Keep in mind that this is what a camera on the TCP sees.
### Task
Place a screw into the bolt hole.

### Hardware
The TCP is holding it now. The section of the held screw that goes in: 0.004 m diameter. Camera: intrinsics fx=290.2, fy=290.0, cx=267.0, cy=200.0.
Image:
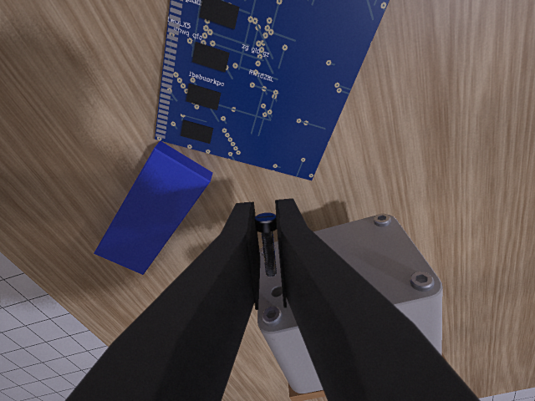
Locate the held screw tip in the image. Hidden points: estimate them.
(271, 273)
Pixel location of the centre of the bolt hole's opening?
(277, 291)
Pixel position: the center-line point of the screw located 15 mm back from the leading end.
(267, 235)
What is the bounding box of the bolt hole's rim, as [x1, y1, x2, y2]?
[270, 286, 283, 296]
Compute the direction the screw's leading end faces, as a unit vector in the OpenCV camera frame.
[0.09, 0.93, 0.36]
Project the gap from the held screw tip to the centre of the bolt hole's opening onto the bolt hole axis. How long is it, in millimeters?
7.3 mm
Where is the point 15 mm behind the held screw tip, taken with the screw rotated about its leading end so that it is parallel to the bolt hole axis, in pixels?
(257, 242)
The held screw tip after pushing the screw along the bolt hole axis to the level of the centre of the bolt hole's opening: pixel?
(277, 287)
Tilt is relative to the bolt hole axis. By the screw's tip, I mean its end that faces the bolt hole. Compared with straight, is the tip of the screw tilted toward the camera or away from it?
The tip is tilted 7.3° toward the camera.
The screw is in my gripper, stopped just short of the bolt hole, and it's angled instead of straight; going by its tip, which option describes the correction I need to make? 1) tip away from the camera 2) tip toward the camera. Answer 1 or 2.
1
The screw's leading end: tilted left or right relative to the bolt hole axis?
Left
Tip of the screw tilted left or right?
Left
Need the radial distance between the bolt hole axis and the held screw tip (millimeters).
1.7
